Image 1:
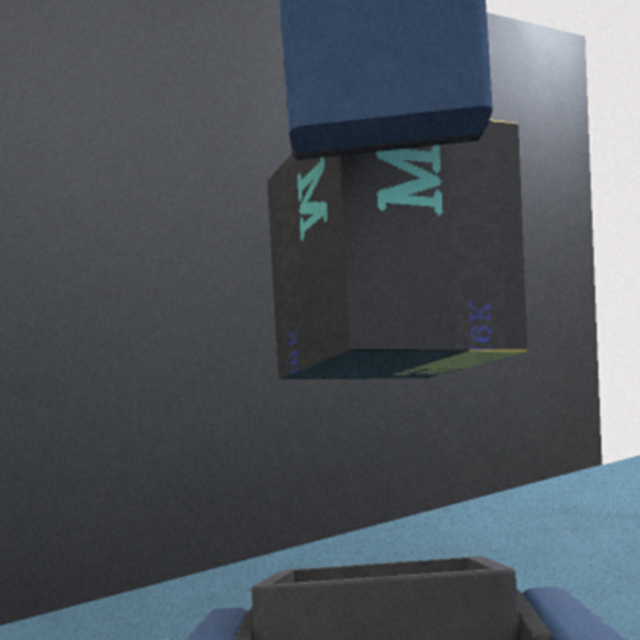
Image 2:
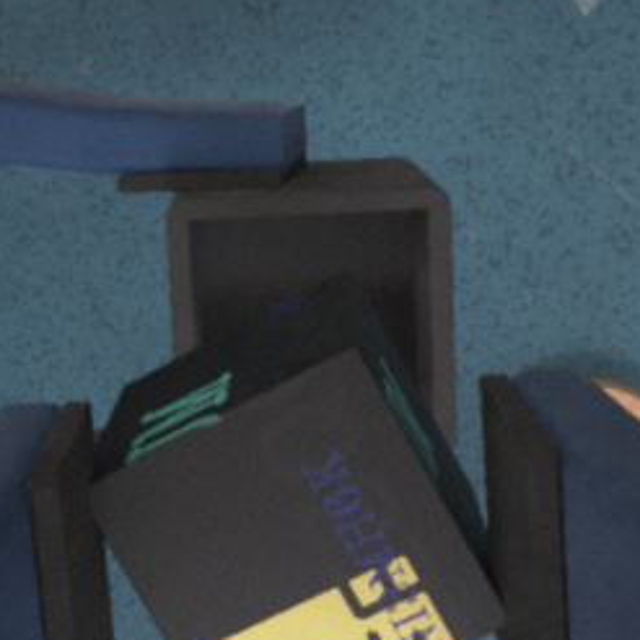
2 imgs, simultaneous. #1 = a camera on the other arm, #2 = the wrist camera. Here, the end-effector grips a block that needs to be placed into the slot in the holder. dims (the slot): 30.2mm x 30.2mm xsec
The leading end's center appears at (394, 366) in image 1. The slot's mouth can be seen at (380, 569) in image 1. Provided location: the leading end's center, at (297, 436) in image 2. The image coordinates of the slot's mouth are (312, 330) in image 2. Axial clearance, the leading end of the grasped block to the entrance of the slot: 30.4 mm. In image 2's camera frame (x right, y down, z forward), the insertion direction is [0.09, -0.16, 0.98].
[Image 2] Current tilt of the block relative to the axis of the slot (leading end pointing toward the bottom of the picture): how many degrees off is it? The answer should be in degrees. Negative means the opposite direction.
-2
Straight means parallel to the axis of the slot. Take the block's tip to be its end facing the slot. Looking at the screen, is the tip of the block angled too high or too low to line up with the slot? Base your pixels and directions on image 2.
Too high
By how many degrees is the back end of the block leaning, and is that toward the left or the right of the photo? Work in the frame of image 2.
3°, toward the left.
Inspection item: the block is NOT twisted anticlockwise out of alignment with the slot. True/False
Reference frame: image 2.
False
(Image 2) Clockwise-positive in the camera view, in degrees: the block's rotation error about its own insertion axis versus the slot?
-26°
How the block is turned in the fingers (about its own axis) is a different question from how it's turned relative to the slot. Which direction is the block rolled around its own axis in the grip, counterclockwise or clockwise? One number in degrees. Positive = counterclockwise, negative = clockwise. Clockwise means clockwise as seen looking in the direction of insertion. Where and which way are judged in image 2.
25
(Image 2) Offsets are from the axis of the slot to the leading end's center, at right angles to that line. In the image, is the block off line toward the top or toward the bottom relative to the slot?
Toward the bottom
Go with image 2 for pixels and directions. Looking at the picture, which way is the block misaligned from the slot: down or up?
Down
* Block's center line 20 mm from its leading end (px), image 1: (388, 230)
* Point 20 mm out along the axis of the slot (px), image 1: (370, 440)
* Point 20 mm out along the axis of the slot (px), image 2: (319, 370)
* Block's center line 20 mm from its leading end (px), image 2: (294, 506)
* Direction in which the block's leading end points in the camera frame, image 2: [0.14, -0.19, 0.97]
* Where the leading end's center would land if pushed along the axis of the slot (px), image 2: (289, 365)
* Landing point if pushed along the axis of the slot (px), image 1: (409, 568)
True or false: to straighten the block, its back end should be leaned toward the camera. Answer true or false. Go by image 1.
false
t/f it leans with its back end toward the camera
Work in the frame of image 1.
true
